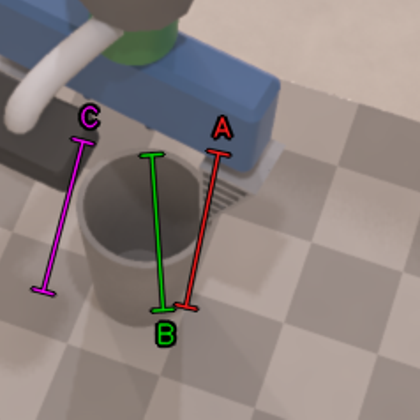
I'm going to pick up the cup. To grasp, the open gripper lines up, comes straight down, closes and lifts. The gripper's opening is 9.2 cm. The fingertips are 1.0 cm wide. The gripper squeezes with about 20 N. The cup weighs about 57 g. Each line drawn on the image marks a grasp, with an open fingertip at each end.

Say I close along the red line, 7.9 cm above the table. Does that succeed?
No.
